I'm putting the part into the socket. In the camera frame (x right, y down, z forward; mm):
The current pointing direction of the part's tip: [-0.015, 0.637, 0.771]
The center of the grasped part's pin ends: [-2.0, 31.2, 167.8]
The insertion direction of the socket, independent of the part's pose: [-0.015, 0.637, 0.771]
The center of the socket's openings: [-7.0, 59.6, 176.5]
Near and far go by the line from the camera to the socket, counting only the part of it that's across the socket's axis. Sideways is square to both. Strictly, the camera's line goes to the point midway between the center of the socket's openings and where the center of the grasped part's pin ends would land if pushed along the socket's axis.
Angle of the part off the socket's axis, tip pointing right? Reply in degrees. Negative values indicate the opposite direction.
0

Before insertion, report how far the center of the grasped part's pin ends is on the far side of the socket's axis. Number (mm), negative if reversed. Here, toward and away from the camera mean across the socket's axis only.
16

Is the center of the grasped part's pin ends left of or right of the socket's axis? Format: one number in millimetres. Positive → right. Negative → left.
5
